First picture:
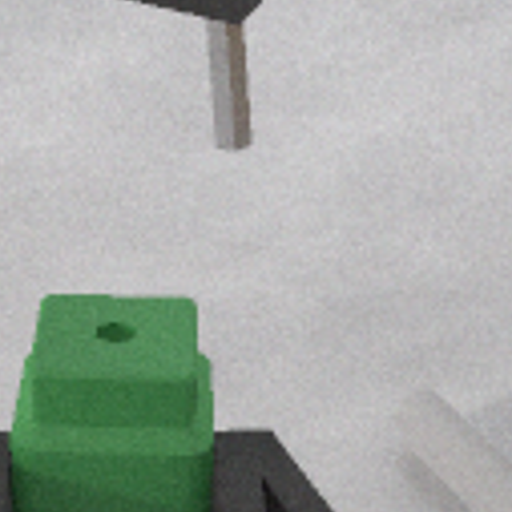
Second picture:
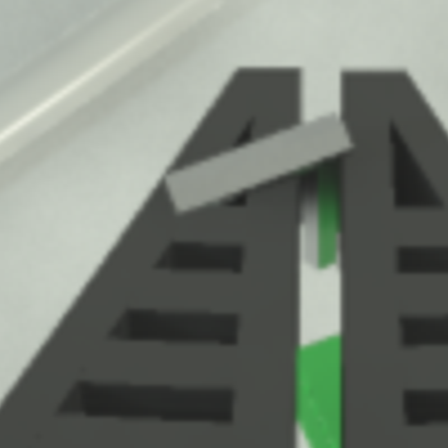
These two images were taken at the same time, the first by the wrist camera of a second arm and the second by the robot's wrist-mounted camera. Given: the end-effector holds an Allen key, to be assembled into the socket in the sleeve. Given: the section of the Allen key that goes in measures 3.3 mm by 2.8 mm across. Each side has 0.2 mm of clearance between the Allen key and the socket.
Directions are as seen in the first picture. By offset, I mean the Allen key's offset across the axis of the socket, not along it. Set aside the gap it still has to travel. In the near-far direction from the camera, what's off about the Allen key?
It's too far from the camera.
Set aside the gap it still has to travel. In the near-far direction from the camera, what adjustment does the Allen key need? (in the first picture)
Move it nearer the camera.
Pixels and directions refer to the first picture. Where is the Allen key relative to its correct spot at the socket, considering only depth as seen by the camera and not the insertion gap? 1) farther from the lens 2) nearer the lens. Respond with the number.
1
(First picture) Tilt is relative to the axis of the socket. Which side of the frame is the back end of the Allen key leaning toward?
Left
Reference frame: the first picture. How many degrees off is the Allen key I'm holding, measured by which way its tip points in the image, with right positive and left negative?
5.7°
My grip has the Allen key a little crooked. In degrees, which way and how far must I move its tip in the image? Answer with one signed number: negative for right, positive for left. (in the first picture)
5.7°
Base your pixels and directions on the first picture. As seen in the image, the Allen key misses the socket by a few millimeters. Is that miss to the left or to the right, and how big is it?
To the right, 9.1 mm
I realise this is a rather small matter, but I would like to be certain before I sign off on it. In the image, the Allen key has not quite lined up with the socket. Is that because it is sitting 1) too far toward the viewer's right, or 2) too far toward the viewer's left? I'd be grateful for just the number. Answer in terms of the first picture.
1
